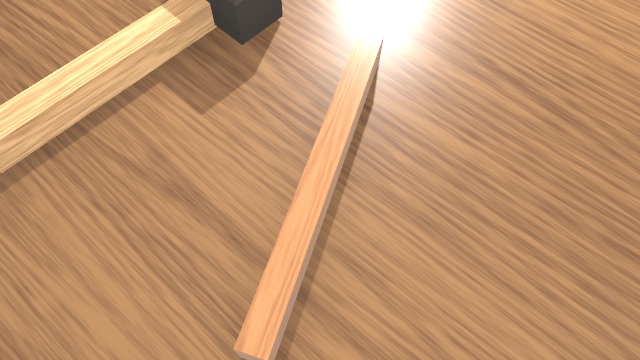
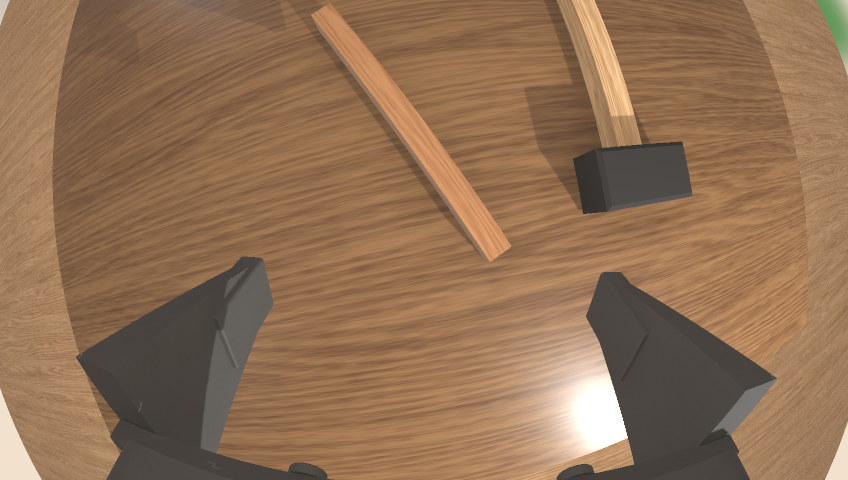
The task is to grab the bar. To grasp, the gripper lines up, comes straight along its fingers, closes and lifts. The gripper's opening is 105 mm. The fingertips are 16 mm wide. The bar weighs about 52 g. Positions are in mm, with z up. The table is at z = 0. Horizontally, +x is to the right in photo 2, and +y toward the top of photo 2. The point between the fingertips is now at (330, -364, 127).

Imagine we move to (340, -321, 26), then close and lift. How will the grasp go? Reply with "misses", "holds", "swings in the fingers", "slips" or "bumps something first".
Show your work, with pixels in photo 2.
Open fingertips: (356, 185) and (529, 193)
Their height above the table: 26 mm
Way in: clear.
The fingers overlap it by 2 mm from their tips.
They meet a corner or a slope.
That's too steep for friction to hold.
Answer: slips

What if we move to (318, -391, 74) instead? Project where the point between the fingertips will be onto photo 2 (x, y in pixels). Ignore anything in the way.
(403, 327)

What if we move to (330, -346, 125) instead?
(433, 231)

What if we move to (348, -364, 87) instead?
(472, 275)

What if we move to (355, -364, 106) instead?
(499, 281)
